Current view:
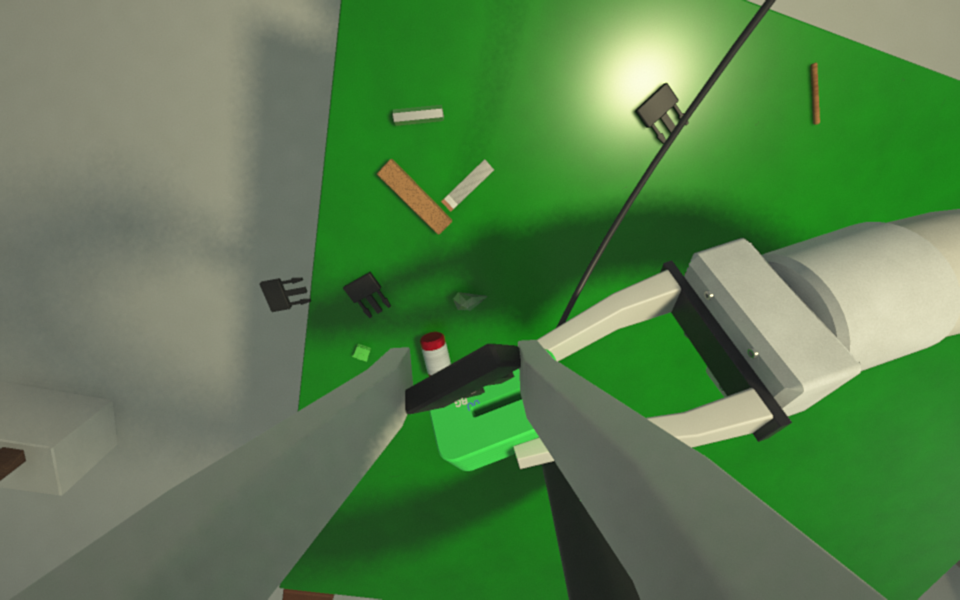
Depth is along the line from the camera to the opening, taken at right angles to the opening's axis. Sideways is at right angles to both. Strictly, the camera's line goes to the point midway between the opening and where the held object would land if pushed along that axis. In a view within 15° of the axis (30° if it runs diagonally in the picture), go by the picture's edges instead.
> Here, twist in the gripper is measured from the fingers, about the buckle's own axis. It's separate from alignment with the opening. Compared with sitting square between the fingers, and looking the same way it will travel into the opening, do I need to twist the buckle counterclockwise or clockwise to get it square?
clockwise

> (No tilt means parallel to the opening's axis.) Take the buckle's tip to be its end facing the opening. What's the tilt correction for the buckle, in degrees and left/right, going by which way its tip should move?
21.7° left

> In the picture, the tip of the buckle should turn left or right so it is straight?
left

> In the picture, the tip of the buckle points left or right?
right

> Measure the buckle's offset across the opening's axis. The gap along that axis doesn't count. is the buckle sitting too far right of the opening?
yes

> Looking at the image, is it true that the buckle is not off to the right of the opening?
No

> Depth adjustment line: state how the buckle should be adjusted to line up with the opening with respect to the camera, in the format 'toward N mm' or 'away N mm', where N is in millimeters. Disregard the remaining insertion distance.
away 5.1 mm

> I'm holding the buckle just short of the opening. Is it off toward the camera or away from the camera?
It's off toward the camera.

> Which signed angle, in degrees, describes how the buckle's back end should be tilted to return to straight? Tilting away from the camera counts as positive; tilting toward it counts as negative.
+13.8°
